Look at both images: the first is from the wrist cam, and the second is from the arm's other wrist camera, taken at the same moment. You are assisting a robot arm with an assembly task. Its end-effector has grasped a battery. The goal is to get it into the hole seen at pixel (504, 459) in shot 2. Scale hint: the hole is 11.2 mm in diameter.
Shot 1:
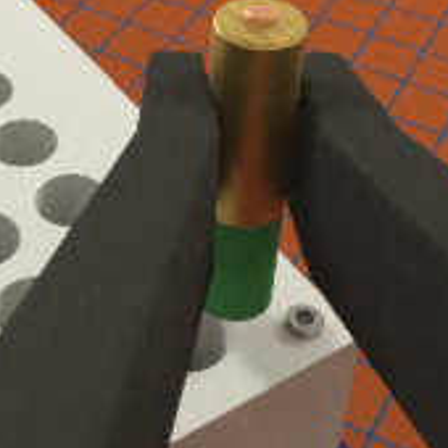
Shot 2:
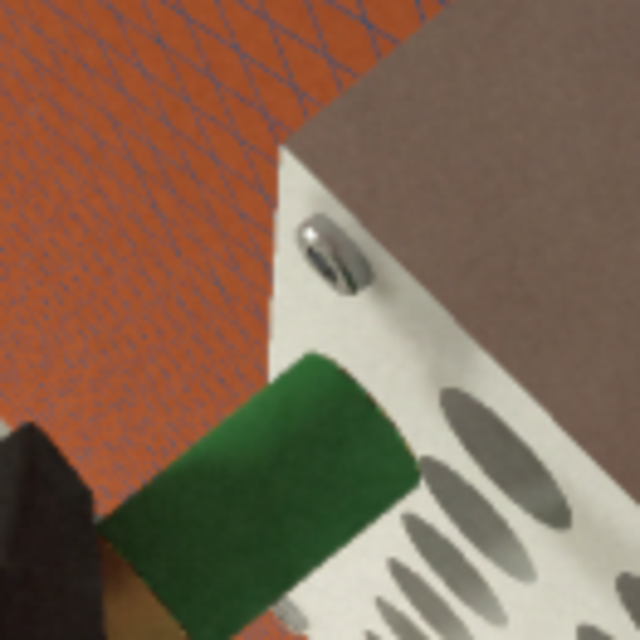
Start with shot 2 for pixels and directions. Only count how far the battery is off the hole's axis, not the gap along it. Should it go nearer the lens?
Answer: Yes
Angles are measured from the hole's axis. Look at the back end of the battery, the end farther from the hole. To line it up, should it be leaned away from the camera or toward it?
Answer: Toward it
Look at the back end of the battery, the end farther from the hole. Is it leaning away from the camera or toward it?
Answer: Away
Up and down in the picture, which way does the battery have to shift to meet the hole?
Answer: Down
